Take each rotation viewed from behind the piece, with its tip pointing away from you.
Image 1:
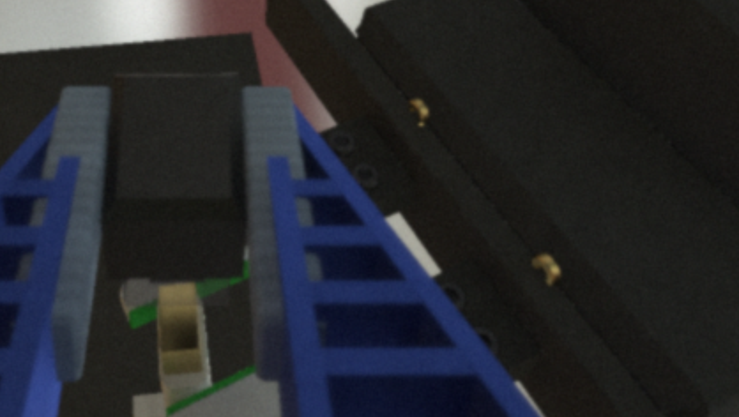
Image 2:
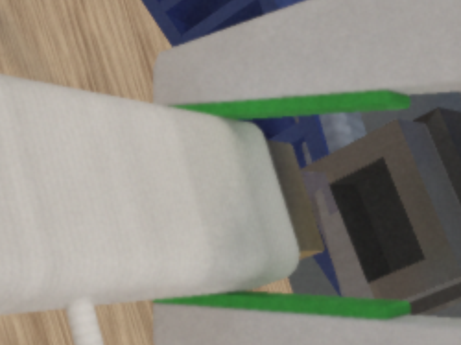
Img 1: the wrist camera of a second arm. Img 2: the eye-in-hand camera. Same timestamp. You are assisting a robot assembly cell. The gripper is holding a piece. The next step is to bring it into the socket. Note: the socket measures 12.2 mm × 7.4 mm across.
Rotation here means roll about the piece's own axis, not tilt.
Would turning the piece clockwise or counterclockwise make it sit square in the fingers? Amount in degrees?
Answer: clockwise, 19.9°
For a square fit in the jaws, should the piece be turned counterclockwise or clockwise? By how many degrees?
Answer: clockwise, 19.9°
